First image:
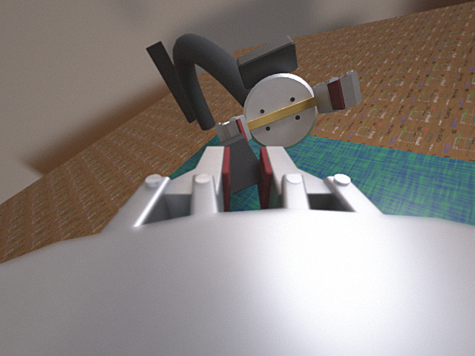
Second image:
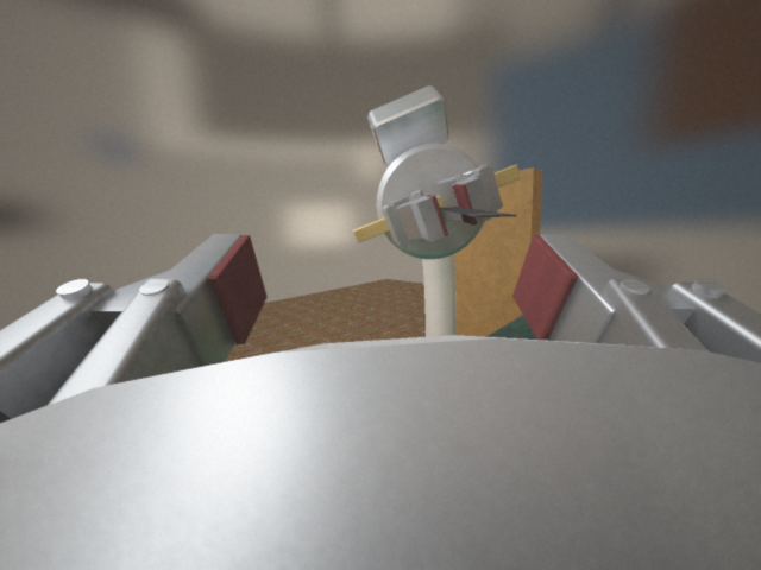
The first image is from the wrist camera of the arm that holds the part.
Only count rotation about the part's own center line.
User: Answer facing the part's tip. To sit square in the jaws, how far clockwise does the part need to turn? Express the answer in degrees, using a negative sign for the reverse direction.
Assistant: -21.5
